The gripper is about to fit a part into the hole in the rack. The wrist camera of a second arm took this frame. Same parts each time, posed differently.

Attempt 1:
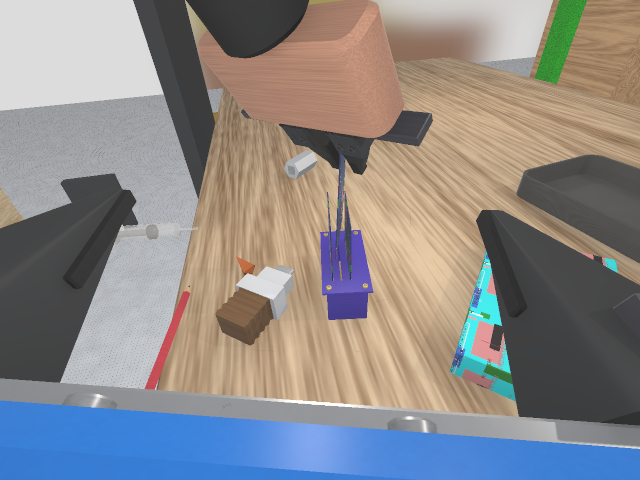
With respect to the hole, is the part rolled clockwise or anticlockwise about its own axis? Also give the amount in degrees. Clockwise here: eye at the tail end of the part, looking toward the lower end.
9° clockwise
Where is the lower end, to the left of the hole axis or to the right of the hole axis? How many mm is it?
0 mm
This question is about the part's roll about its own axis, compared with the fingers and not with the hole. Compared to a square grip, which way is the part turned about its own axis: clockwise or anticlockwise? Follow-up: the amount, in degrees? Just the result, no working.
32° anticlockwise
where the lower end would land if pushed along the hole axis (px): (339, 265)
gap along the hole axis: 30 mm

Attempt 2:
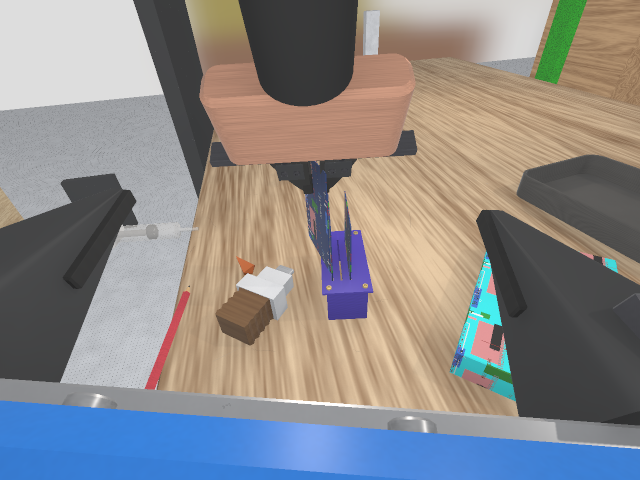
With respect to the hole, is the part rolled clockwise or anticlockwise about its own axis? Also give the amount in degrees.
18° anticlockwise
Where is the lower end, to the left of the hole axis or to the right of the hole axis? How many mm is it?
17 mm left
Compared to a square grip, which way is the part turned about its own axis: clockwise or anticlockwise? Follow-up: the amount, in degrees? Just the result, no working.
18° anticlockwise
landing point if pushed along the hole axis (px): (319, 260)
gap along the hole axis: 8 mm

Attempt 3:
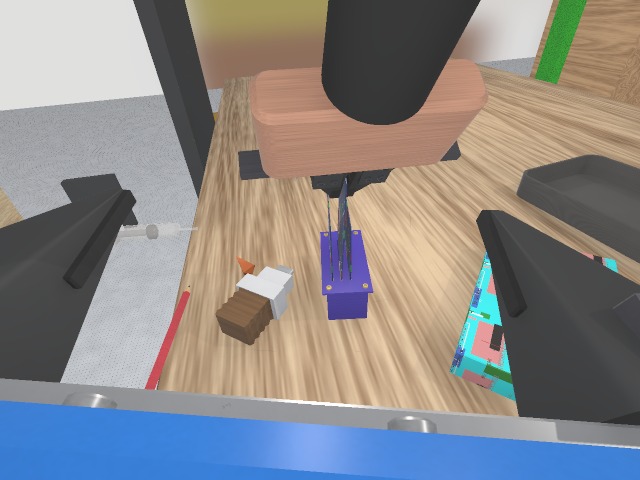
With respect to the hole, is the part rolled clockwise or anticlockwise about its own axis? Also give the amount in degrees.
1° clockwise
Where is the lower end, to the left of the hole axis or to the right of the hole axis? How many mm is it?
0 mm
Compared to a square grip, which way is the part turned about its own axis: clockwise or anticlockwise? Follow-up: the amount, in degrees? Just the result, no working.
9° clockwise
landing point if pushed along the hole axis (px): (339, 266)
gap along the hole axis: 13 mm

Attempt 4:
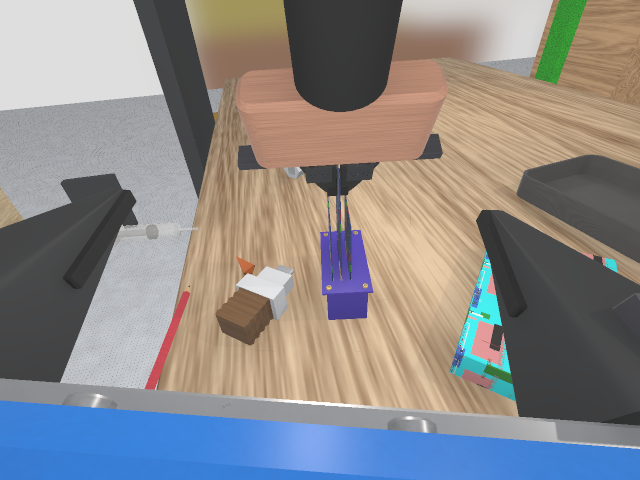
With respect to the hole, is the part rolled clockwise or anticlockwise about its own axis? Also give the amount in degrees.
0°
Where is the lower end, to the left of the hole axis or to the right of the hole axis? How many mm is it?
0 mm
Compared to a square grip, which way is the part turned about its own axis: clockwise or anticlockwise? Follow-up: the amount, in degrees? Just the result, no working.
0°
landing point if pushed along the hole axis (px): (339, 258)
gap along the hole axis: 5 mm

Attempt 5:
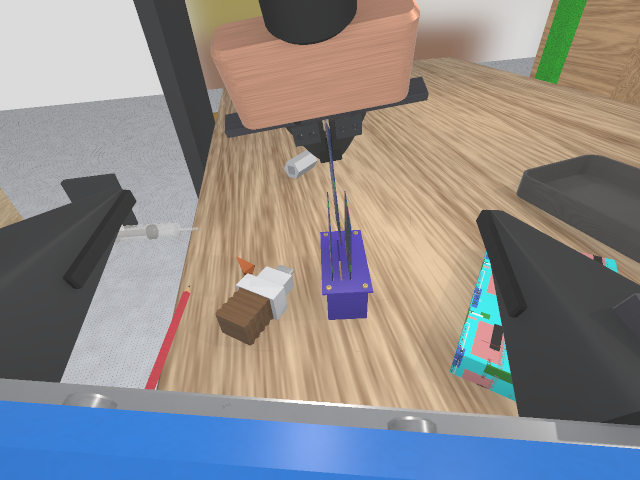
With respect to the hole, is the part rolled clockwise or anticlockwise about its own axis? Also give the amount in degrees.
2° anticlockwise
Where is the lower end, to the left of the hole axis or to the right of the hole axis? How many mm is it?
0 mm
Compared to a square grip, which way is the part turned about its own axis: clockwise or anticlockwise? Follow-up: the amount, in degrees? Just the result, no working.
1° anticlockwise
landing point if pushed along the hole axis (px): (339, 256)
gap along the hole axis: 28 mm

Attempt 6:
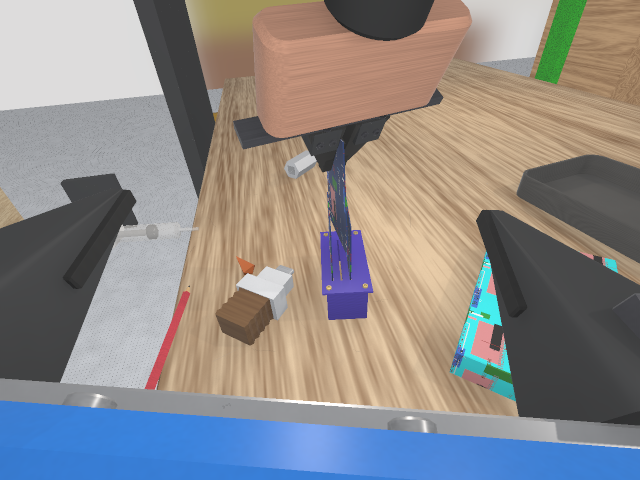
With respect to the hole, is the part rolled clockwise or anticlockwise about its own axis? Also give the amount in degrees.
11° anticlockwise
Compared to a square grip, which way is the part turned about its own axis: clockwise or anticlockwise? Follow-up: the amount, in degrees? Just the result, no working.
12° clockwise
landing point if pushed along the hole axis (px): (339, 263)
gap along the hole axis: 29 mm
